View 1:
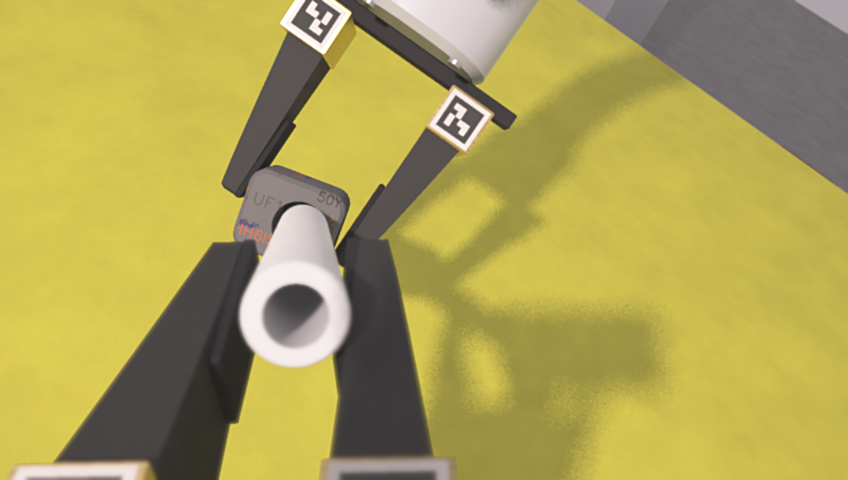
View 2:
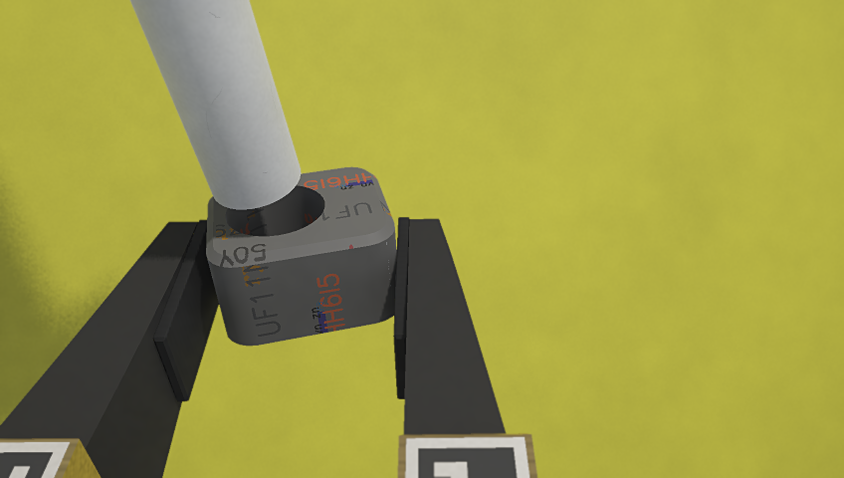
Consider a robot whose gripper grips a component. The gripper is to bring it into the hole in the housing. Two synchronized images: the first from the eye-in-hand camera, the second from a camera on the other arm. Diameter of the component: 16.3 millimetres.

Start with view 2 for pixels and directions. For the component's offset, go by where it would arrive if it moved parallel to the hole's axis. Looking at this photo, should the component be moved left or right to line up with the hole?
It should be moved right.
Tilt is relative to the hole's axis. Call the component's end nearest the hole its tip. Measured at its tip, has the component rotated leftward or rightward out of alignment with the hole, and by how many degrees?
Rightward, 7.2°
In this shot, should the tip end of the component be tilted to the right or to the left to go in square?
It should be tilted to the left.
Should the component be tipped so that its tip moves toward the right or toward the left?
Its tip should move toward the left.
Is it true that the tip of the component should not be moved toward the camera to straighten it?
No
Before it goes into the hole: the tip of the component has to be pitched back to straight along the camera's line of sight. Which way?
Toward the lens
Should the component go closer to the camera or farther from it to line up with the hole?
Farther
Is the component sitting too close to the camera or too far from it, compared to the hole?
Too close
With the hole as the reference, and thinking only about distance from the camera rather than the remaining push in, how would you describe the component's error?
Closer to the camera than the target
